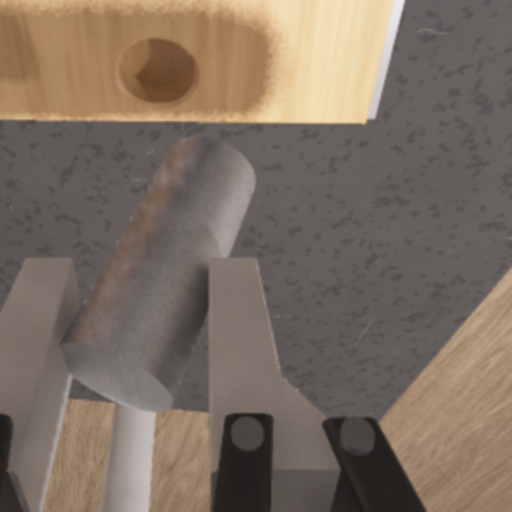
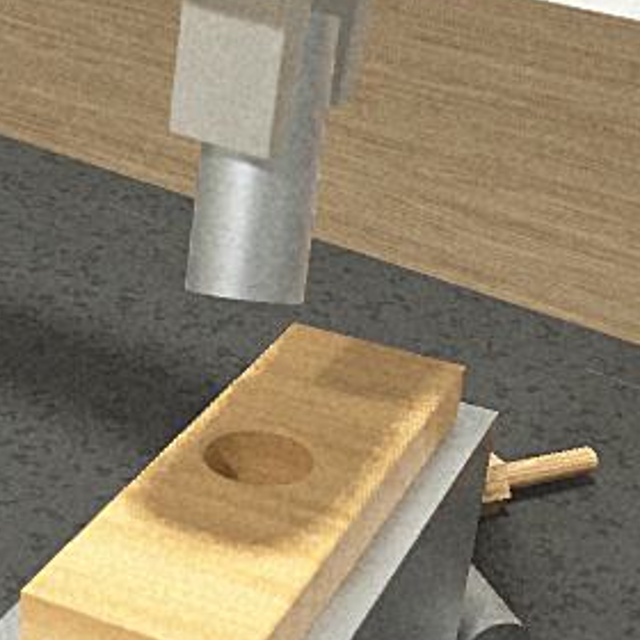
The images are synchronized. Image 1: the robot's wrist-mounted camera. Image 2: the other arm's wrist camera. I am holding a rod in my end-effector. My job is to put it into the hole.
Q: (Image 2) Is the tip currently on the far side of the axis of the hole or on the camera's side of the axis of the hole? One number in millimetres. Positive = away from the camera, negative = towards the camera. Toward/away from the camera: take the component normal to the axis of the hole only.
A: -15.0
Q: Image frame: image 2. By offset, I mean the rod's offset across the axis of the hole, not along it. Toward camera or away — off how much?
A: 15.0 mm toward the camera.
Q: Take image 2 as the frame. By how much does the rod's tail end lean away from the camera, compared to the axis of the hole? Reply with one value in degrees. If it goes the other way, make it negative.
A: 20
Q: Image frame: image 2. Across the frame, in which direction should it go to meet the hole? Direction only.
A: right
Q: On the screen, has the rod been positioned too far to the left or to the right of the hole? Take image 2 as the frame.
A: It has been positioned too far to the left.
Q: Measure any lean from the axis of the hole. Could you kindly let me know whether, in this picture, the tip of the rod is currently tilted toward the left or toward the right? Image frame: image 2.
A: The tip is tilted toward the left.
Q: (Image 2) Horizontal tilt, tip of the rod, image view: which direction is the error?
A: Left
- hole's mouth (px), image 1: (156, 74)
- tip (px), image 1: (210, 171)
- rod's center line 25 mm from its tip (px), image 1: (172, 253)
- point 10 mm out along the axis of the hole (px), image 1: (154, 92)
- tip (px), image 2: (243, 295)
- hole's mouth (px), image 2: (259, 453)
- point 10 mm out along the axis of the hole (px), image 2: (263, 412)
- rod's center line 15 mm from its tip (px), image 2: (253, 216)
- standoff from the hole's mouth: 43.4 mm
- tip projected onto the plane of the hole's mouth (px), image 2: (226, 487)
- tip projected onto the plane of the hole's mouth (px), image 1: (209, 76)
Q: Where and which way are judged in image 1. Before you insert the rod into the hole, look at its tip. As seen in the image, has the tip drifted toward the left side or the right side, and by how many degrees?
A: The right side, 19 degrees
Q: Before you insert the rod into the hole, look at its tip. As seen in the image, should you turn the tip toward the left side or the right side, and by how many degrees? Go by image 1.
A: The left side, 19 degrees
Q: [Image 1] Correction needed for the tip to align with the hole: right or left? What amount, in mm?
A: 16.1 mm left
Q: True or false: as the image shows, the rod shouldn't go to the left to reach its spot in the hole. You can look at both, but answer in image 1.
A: False
